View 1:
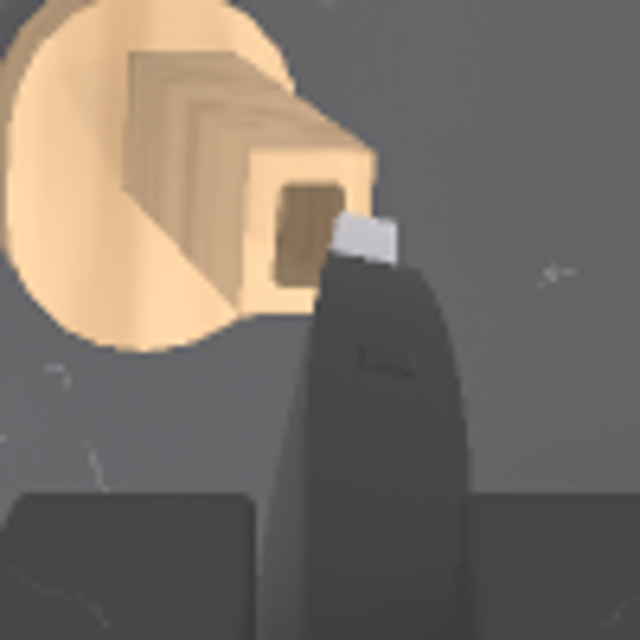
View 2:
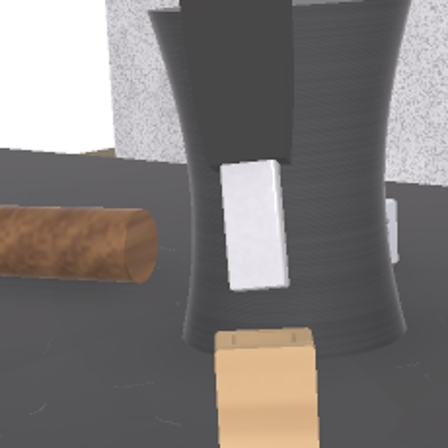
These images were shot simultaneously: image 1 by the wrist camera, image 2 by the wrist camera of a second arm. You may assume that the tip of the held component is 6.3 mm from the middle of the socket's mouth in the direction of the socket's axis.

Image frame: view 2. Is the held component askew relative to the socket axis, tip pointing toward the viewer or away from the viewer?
toward
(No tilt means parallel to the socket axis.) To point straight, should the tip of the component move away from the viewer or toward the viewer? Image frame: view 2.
away
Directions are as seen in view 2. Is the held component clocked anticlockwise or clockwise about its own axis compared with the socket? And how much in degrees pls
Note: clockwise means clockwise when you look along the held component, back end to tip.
8.3 degrees clockwise
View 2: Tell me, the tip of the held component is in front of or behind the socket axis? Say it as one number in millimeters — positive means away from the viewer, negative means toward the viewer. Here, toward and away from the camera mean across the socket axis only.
-1
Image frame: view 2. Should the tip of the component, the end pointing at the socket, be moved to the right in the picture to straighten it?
No
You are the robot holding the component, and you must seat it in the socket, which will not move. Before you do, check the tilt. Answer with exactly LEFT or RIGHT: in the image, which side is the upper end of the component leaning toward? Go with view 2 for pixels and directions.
LEFT
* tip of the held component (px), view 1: (357, 262)
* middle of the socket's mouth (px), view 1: (309, 235)
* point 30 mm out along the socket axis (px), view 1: (460, 369)
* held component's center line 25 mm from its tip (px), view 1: (357, 389)
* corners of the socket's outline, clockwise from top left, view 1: (278, 182), (346, 182), (339, 287), (271, 288)
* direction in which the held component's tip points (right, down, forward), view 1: [0.00, -0.28, 0.96]
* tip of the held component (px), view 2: (259, 288)
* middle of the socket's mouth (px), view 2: (263, 338)
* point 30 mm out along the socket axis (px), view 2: (251, 77)
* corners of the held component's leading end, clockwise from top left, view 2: (229, 289), (285, 284), (289, 287), (234, 291)
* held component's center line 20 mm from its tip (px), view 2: (245, 115)
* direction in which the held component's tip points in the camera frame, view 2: [0.07, 0.99, -0.13]
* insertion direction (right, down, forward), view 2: [0.06, 0.98, 0.17]
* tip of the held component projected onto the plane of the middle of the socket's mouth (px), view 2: (262, 341)
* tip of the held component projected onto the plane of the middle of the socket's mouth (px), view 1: (329, 237)
